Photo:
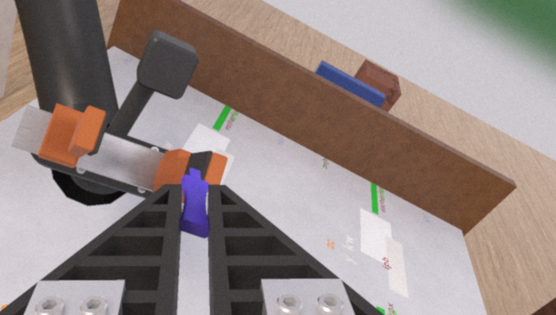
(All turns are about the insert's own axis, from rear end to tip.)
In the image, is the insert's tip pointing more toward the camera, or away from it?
Away
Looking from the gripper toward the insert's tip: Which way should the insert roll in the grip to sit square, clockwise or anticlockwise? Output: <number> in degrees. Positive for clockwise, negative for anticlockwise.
-22
